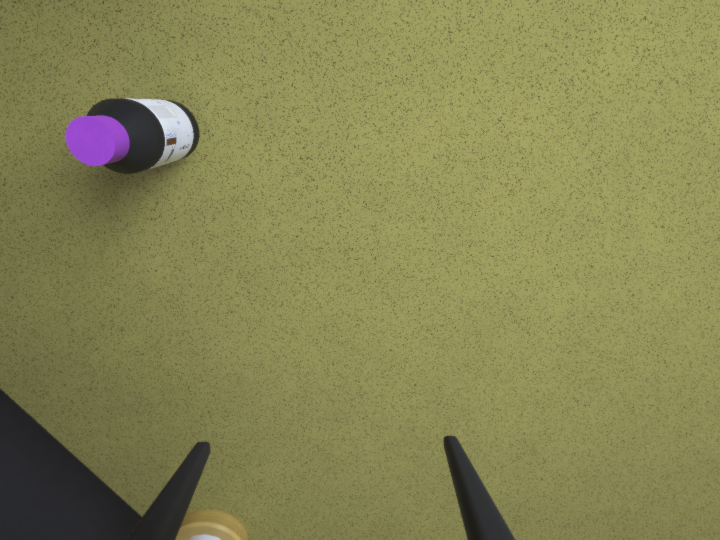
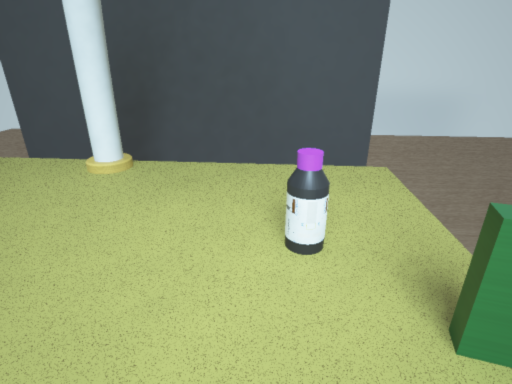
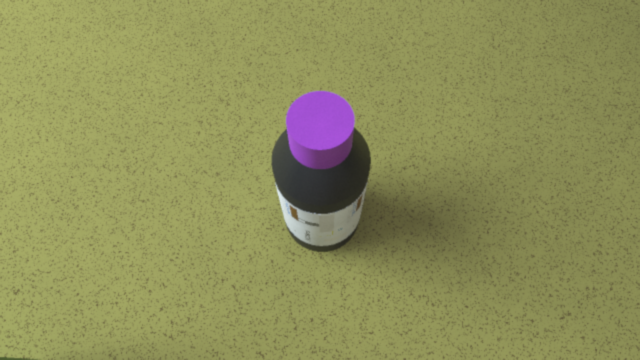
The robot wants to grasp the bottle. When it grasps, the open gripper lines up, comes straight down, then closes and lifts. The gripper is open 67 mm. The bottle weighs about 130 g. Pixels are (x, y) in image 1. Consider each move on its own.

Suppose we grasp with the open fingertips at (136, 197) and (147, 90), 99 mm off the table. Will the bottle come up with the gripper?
No.

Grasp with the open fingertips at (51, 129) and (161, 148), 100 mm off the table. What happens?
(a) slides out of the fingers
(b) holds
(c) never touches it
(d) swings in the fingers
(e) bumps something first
b

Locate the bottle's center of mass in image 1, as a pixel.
(143, 134)

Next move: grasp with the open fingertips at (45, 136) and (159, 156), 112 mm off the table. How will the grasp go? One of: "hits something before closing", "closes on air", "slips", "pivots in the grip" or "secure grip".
secure grip

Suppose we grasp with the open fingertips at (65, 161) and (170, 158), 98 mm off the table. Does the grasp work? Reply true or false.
false

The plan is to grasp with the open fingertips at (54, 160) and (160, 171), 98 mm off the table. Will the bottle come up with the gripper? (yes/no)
no
